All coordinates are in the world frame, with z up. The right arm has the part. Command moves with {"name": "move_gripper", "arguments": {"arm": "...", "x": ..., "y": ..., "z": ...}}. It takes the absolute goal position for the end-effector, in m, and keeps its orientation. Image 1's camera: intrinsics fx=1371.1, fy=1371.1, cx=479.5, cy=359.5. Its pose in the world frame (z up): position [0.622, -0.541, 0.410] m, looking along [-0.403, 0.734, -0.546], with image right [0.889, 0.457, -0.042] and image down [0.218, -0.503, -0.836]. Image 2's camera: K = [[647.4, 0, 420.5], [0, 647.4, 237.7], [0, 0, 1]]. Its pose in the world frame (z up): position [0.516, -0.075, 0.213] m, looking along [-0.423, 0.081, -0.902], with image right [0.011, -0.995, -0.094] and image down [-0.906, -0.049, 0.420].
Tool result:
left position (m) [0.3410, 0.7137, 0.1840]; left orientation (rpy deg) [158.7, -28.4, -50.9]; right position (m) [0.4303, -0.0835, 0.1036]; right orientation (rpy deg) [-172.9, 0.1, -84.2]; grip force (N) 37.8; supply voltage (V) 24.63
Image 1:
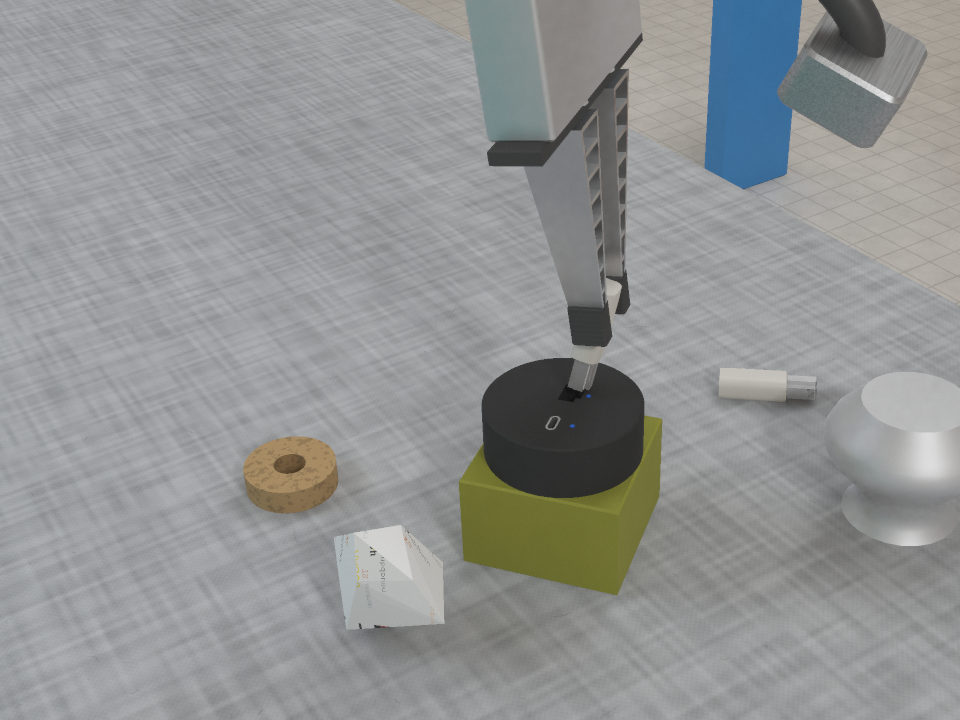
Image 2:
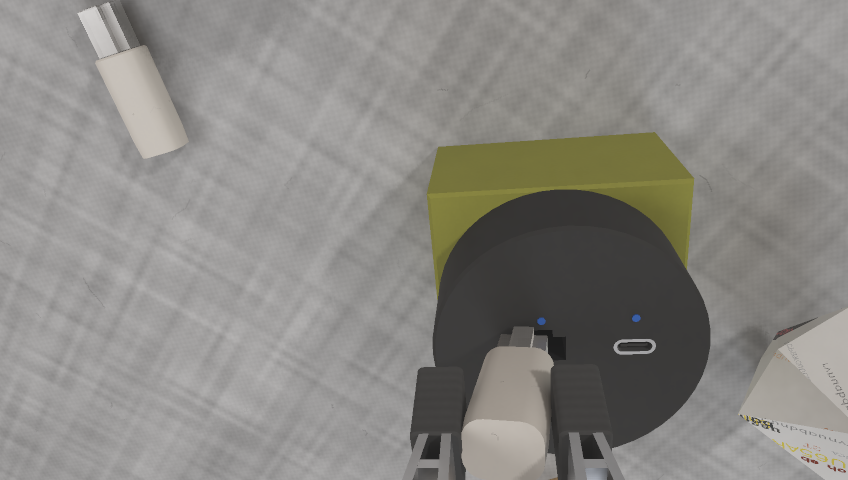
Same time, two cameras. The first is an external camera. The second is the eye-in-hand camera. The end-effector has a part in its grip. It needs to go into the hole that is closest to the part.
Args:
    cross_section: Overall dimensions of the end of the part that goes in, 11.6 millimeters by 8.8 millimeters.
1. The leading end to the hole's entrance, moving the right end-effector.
{"name": "move_gripper", "arguments": {"arm": "right", "x": 0.4283, "y": -0.0883, "z": 0.1012}}
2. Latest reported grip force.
37.8 N
